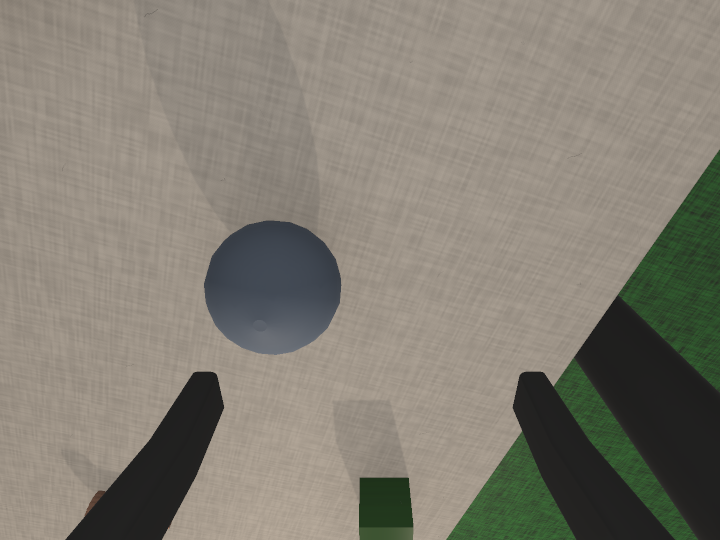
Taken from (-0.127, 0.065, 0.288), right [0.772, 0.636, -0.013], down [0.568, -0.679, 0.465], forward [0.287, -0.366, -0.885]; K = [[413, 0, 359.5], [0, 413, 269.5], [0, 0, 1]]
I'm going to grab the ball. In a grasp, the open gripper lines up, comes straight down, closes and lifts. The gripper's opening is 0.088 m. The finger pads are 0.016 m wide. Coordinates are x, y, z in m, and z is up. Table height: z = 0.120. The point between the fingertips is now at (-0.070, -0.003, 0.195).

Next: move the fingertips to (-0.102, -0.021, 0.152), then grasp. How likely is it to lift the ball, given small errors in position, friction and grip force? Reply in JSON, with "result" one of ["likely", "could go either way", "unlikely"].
{"result": "likely"}

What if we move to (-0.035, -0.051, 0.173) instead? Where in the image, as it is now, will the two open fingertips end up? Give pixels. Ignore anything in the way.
(250, 457) and (463, 458)

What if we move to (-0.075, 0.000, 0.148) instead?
(251, 294) and (475, 293)

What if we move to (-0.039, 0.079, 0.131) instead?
(451, 187) and (682, 185)

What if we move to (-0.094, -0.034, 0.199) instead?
(96, 420) and (386, 420)

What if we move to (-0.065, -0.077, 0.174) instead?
(155, 460) and (367, 461)
